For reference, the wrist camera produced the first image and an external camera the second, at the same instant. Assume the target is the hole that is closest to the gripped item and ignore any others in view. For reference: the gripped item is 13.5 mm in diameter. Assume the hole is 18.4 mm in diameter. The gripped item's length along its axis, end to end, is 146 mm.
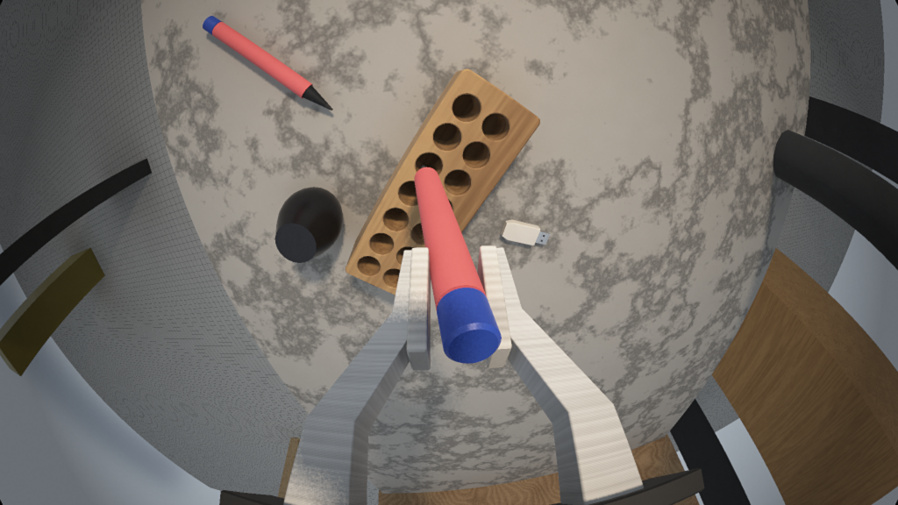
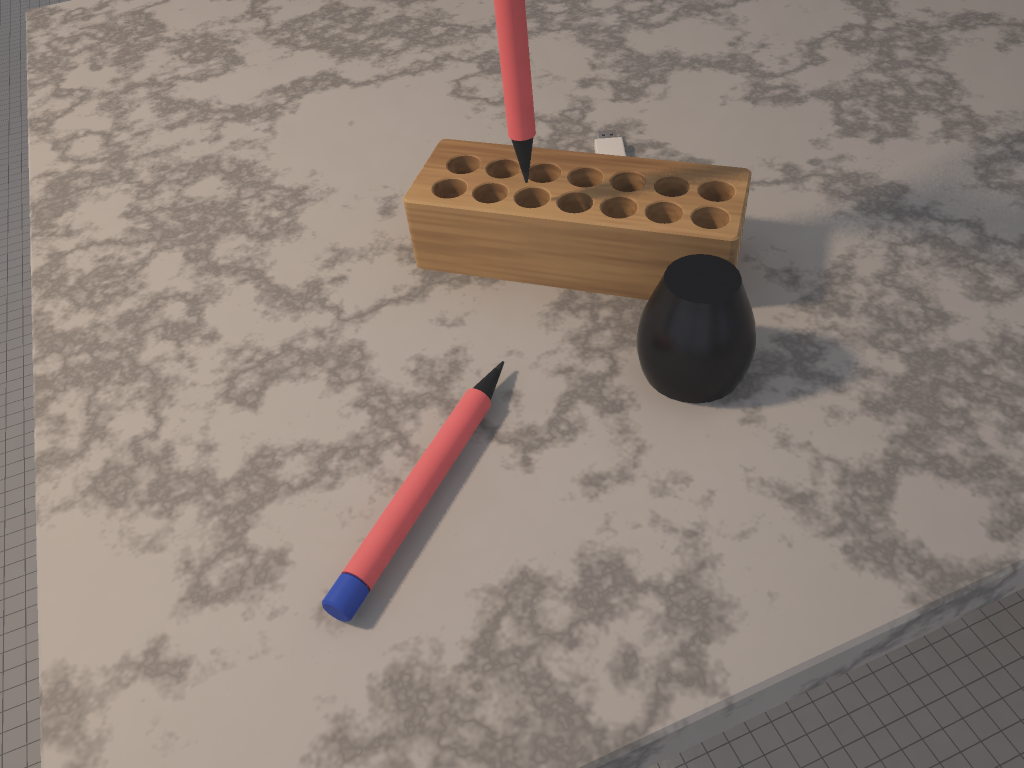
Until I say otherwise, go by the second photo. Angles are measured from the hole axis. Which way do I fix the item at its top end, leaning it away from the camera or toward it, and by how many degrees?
Toward the camera, 5°
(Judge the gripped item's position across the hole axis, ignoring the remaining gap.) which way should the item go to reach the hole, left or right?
right
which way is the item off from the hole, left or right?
left
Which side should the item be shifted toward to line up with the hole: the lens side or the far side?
the far side
